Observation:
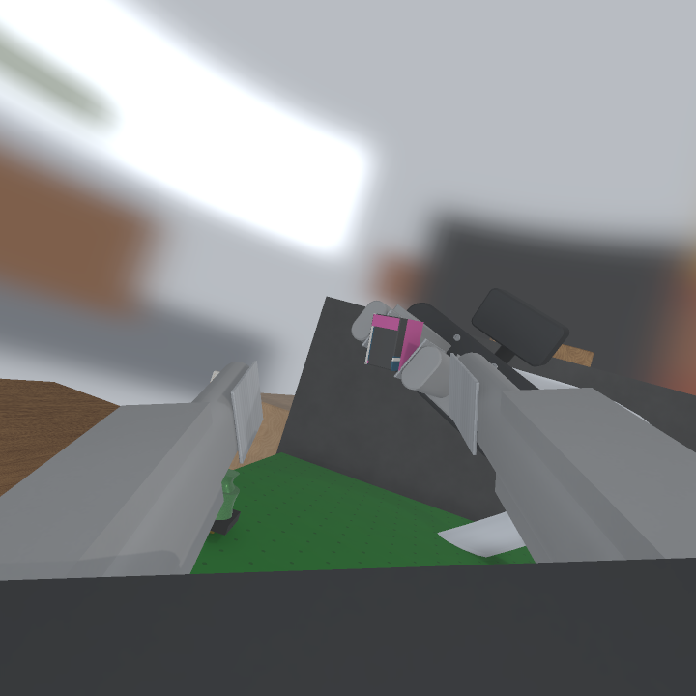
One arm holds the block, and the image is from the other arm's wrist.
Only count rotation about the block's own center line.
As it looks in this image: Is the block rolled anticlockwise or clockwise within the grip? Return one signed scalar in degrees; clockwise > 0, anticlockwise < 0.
-27
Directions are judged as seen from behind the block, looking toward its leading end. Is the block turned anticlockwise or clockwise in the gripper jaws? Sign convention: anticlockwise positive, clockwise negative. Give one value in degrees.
-27
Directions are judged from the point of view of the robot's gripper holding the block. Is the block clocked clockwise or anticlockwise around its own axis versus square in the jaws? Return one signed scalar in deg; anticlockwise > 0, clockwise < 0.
-27
